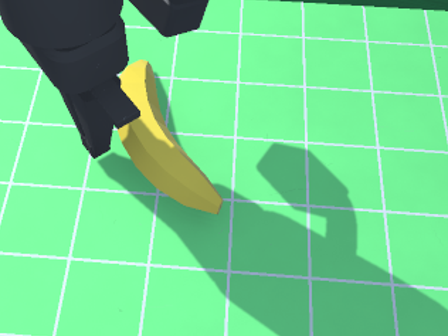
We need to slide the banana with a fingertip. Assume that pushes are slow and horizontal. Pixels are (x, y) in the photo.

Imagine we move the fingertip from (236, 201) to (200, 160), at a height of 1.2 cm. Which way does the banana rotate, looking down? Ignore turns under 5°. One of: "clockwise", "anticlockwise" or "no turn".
no turn
